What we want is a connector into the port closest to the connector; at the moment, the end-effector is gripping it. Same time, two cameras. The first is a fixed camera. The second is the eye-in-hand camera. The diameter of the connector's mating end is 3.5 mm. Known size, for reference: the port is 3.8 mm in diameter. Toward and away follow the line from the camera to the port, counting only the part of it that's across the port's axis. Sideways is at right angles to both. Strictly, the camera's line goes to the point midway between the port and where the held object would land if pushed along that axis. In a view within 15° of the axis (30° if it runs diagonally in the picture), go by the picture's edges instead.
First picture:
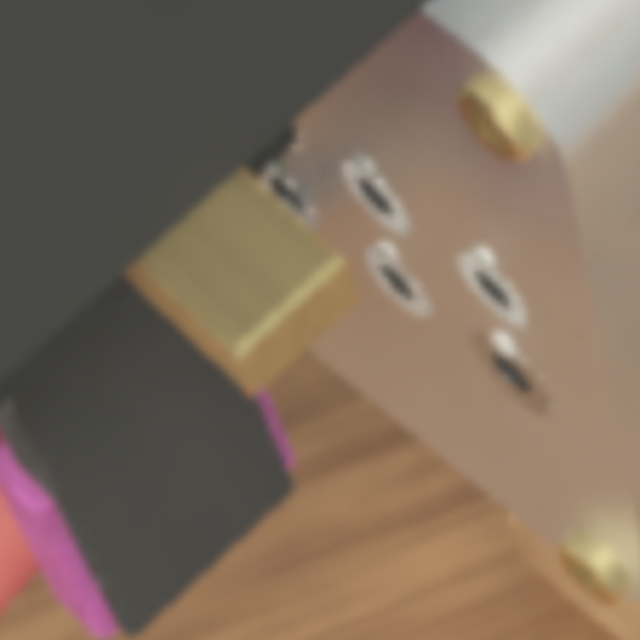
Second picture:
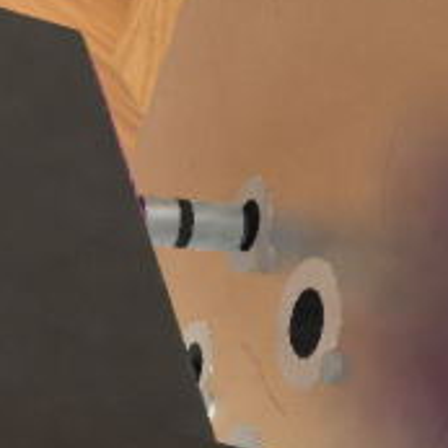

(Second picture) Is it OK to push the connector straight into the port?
Not yet. Tilt the connector's tail end 5 degrees toward the top of the picture and 2 degrees nearer to the camera, pivoting on its tip. Then guide it straight in.
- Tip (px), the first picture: (288, 201)
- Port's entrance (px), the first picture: (286, 194)
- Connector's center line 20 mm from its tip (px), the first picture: (122, 388)
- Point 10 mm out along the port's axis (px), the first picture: (194, 279)
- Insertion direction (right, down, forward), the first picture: [0.65, -0.60, 0.46]
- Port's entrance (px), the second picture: (248, 225)
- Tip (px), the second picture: (241, 228)
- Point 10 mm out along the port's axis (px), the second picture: (116, 201)
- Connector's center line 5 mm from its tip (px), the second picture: (174, 222)
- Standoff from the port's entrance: 0 mm
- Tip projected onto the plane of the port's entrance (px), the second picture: (245, 229)
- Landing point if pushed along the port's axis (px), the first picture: (291, 199)

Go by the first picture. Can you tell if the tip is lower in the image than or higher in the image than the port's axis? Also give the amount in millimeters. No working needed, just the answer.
1 mm lower

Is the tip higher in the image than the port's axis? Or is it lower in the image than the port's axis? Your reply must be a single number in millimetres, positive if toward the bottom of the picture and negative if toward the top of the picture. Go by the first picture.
1
